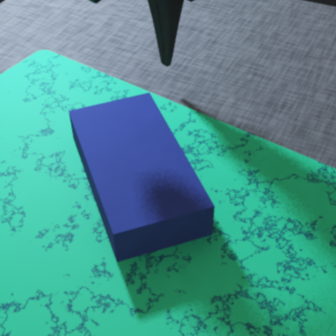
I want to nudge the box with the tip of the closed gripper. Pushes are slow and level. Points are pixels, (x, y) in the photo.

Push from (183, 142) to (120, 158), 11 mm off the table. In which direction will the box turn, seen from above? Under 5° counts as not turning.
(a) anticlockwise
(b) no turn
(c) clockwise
a

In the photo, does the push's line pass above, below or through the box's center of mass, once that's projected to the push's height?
Above it

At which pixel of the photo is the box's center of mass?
(134, 168)

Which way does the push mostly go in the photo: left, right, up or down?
left
